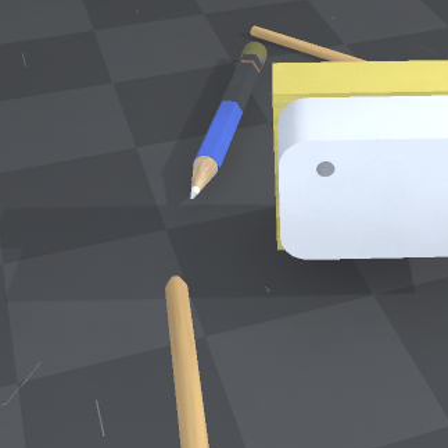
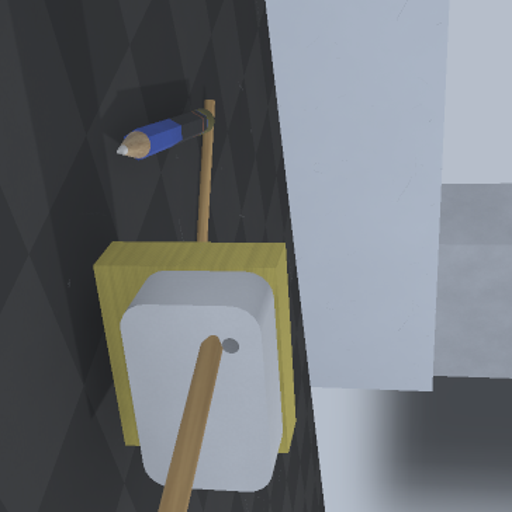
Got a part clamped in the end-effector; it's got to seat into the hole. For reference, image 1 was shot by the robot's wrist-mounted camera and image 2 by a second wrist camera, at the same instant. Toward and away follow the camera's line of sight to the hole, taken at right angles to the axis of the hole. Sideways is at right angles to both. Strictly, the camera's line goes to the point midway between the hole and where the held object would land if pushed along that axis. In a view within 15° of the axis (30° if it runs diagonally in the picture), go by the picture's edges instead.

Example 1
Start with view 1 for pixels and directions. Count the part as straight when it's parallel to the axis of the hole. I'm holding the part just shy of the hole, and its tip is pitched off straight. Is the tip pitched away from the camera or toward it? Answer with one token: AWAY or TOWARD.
AWAY
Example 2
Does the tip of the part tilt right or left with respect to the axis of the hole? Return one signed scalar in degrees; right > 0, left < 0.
-9
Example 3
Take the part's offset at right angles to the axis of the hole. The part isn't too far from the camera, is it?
No, it isn't.
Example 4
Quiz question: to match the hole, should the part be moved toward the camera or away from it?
Away from it
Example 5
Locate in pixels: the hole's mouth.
(325, 169)
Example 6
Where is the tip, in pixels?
(175, 280)
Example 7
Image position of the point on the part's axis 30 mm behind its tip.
(188, 393)
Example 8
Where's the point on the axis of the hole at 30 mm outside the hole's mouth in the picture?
(332, 247)
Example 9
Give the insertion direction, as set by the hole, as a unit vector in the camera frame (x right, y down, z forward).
[-0.03, -0.65, 0.76]
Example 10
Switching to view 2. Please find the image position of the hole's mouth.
(230, 345)
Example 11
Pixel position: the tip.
(213, 339)
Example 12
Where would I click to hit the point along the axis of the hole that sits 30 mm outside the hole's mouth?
(203, 412)
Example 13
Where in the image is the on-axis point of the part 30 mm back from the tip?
(185, 457)
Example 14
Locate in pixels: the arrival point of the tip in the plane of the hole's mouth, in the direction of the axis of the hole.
(260, 233)
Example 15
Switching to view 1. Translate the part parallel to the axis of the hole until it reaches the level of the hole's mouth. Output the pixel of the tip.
(193, 136)
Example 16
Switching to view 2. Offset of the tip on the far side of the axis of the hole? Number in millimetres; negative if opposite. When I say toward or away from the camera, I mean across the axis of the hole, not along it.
-33
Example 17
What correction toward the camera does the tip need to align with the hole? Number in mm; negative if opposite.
-33
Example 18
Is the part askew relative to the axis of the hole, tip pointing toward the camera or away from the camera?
Toward
